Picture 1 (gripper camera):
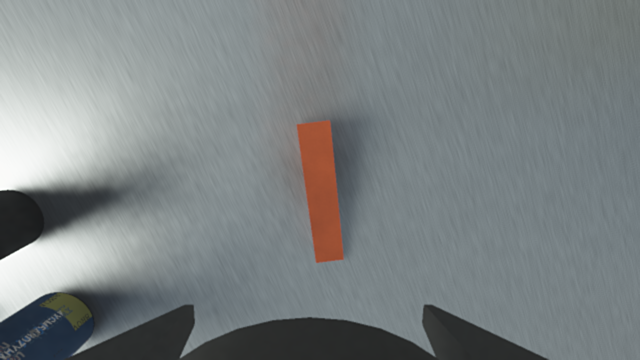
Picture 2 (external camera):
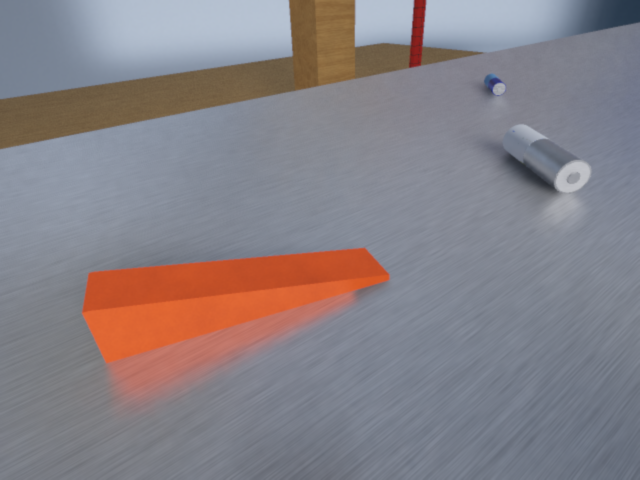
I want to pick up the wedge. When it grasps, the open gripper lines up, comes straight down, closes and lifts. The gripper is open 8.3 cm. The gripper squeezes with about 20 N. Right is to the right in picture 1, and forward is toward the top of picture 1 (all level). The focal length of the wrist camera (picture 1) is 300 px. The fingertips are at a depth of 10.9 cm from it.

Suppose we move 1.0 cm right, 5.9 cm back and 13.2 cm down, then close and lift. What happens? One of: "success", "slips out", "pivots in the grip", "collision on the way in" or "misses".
misses

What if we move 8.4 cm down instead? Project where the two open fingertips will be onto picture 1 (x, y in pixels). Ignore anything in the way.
(245, 231) and (375, 232)

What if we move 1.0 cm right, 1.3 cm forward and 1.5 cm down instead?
(232, 260) and (435, 261)

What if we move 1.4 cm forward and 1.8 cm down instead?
(209, 255) and (408, 256)

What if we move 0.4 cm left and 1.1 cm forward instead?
(180, 287) and (412, 287)
